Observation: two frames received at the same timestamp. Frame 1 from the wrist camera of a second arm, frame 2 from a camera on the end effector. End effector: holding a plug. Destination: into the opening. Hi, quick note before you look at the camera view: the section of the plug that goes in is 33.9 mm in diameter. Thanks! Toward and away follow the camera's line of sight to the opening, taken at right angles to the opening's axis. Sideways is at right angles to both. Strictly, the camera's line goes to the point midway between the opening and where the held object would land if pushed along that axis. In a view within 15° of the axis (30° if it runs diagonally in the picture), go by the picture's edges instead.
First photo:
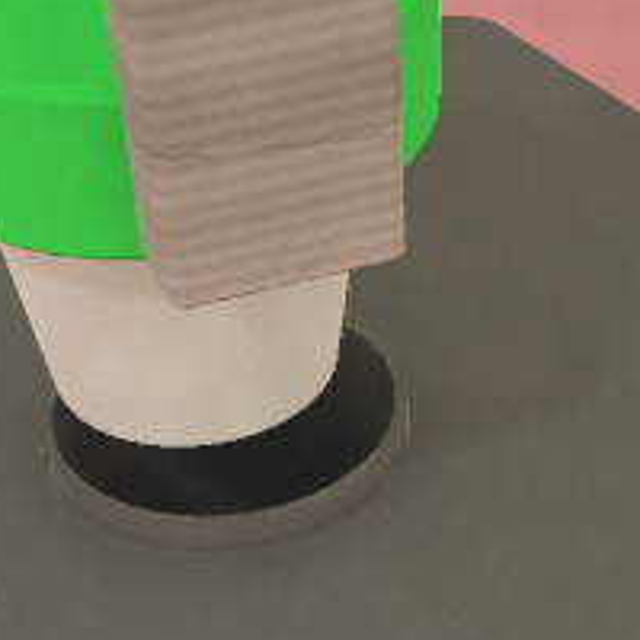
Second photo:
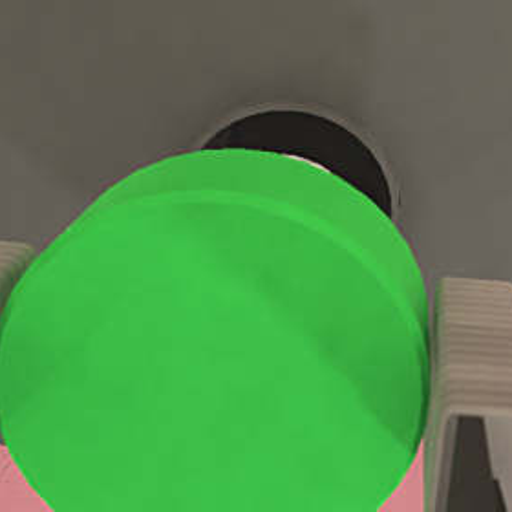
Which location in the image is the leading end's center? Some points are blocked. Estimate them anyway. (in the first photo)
(195, 356)
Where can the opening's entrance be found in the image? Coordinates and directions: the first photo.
(223, 401)
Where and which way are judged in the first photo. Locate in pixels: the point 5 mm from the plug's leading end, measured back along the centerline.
(190, 313)
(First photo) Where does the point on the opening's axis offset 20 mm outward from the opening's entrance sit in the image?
(202, 228)
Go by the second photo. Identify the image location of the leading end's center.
(277, 236)
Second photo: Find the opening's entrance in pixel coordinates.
(287, 210)
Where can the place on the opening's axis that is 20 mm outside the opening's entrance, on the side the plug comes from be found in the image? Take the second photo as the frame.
(264, 267)
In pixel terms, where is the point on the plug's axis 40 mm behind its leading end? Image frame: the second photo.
(214, 393)
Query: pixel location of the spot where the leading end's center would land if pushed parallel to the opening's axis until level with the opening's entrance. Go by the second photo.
(283, 221)
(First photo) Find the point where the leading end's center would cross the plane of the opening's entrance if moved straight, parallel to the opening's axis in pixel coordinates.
(201, 403)
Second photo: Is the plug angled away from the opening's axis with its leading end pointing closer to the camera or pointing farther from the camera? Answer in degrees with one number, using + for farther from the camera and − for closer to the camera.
0.4
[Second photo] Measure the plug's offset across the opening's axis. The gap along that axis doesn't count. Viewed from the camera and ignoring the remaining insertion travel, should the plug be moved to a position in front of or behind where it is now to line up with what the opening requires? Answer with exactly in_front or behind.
in_front
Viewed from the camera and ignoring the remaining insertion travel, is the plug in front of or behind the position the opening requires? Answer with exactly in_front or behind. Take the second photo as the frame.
behind
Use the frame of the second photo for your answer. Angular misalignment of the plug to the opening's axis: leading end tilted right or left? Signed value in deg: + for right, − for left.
-0.1
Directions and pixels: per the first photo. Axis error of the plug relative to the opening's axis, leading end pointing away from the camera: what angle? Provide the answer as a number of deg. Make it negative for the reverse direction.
0.1
